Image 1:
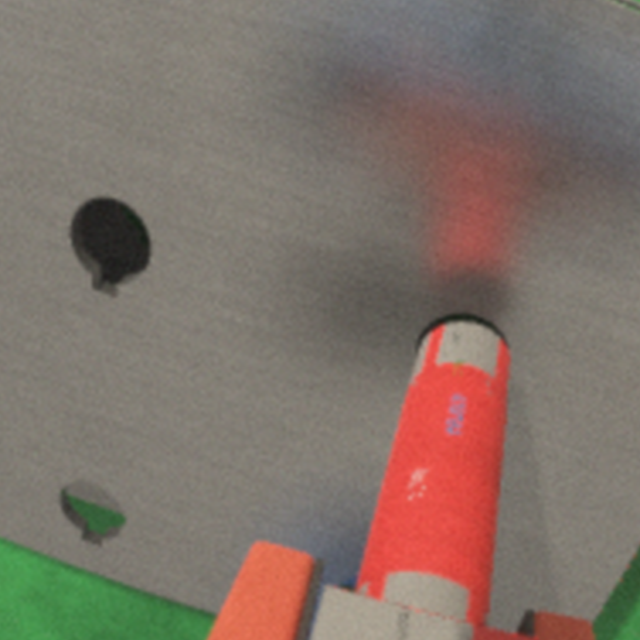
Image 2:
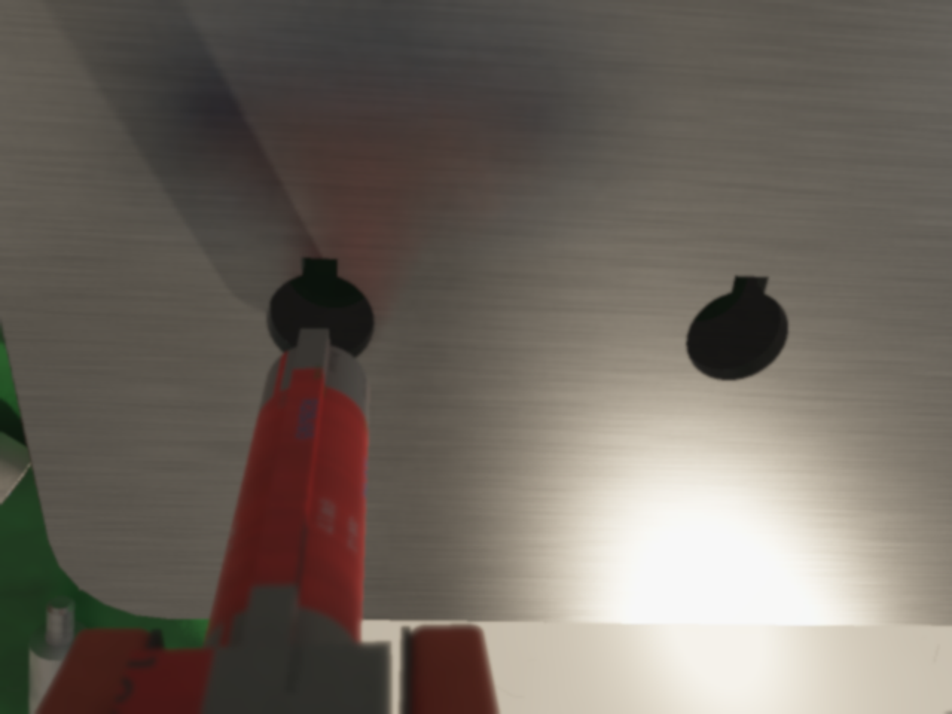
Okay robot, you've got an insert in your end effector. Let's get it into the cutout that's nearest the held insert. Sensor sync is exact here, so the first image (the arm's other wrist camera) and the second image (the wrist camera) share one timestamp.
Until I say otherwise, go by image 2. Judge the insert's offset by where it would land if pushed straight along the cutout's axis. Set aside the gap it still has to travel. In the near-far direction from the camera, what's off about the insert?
It's too far from the camera.

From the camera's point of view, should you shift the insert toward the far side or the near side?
The near side

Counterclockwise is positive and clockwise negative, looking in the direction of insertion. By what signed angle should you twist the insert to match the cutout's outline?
-2°

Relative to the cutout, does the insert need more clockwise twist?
Yes.

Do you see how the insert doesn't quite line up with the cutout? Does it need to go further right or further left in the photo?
It needs to go further left.

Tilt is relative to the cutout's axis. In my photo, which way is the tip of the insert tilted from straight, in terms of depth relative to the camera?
Away from the camera

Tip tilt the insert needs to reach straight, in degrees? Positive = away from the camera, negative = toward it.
-2°

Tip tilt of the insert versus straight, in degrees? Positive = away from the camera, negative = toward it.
+2°
